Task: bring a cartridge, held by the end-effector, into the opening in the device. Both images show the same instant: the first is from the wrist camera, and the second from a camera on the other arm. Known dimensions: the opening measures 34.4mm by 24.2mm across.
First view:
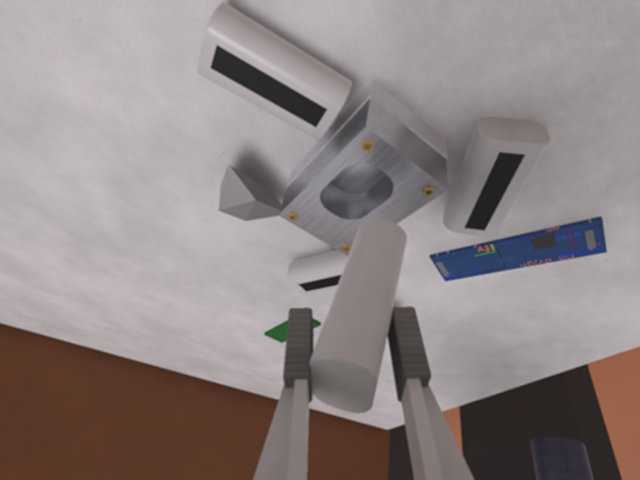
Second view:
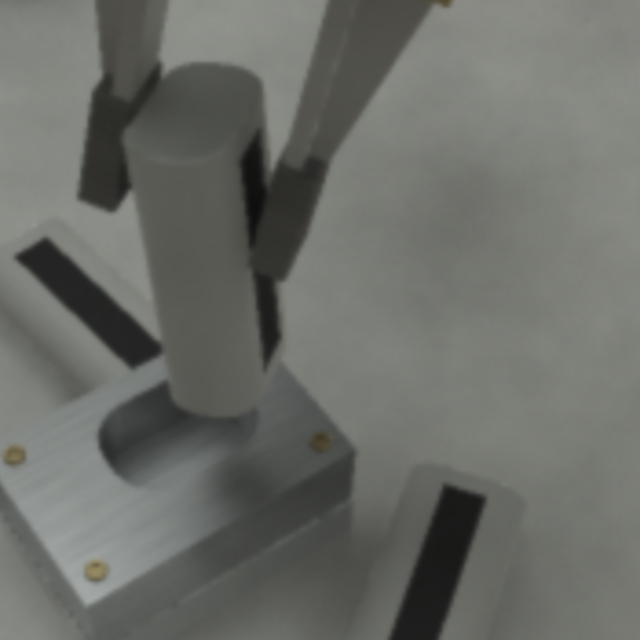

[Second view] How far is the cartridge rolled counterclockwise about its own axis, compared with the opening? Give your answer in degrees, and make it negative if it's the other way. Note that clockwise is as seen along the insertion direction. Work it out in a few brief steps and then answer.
Across its tip, its midline runs from [189, 359] to [271, 374]
Matched to the opening, that would run from [206, 343] to [254, 391]
So it's rolled about 37° counterclockwise
Final answer: 37
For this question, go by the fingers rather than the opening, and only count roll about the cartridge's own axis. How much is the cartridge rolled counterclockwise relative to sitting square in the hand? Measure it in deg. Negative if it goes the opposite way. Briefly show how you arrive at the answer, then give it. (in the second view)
Across its tip, its midline runs from [189, 359] to [271, 374]
Square in the fingers, that would run from [189, 359] to [272, 373]
So it's rolled about 1° clockwise
Final answer: -1
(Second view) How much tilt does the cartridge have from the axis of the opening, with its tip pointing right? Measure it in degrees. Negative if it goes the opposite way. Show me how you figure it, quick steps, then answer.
Tip at [230, 366]
50 mm back along its center line: [199, 147]
If it were straight, that would be at [223, 182]
The difference has a component of 21.2 px left
At about 6.1 px/mm, that's 21.2 / 6.1 = 3.5 mm
Its back end leans asin(3.5 / 50) = 4° that way, so its tip points right
Final answer: 4
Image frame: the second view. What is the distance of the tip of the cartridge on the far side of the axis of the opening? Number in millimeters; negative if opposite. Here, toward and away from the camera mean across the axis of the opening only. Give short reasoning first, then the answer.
The second view: tip at [230, 366], opening at [178, 427]
The first view: tip at [380, 248], opening at [355, 193]
Let g be the gap along the axis, d the offset away from the second view's camera, and s the offset to the right in the second view
s ≈ 11.3 mm
In the second view it looks 10.8 mm out along the axis: 0.56 g + 0.83 d - 0.03 s = 10.8
In the first view it looks 19.2 mm out along the axis: 0.68 g - 0.65 d - 0.34 s = 19.2
Solving: g = 28.4 mm, d = -5.7 mm
Final answer: -5.7
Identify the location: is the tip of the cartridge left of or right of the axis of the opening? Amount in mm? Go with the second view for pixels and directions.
11.3 mm right
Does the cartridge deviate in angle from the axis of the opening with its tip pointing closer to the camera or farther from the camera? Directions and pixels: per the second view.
Closer
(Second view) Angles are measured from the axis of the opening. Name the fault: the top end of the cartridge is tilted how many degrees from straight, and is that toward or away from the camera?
10 degrees away from the camera
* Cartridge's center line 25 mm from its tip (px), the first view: [366, 297]
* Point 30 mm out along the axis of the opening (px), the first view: [346, 247]
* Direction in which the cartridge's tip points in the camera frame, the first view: [0.30, -0.65, 0.70]
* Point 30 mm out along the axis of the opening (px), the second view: [169, 340]
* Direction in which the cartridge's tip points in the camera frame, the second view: [0.04, 0.65, 0.76]
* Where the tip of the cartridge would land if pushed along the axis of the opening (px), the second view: [233, 446]
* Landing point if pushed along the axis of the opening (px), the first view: [384, 197]
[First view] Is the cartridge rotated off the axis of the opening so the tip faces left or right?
Right
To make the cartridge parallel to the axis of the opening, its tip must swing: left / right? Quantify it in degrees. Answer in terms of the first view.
8° left
